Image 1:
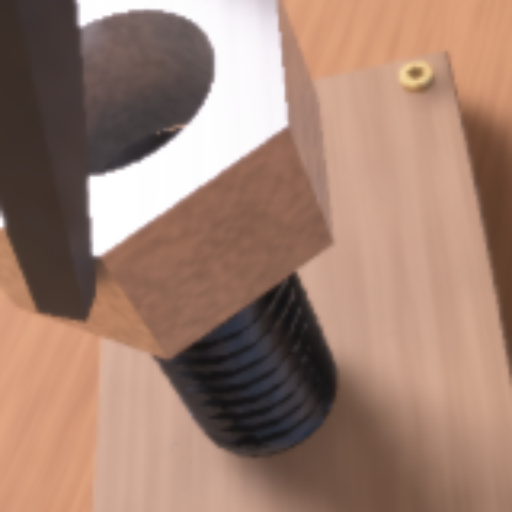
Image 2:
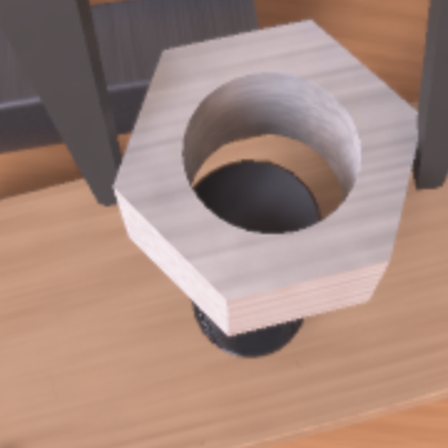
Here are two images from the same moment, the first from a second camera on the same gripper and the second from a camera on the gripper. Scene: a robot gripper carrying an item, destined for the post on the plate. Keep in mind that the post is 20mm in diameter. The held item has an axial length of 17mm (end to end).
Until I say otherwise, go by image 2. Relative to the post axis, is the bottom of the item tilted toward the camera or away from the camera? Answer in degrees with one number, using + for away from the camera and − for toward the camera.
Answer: -0.1
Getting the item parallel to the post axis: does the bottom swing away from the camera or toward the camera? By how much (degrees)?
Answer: away, 0.1 degrees
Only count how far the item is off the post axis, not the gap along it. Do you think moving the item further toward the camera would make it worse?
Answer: No
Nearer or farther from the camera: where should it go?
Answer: nearer
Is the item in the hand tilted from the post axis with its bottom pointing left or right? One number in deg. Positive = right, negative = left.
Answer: -1.1
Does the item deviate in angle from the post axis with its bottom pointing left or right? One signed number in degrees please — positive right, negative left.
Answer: -1.1
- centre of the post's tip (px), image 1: (160, 194)
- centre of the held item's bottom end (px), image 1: (170, 203)
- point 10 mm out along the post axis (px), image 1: (125, 130)
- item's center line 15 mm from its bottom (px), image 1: (115, 103)
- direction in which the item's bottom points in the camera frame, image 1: [0.36, 0.57, 0.74]
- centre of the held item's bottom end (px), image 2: (266, 204)
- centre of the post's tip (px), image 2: (250, 224)
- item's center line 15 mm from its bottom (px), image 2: (271, 157)
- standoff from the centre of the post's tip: 1.4 mm
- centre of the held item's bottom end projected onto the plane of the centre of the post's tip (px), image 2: (266, 208)
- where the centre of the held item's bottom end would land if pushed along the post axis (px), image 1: (175, 211)
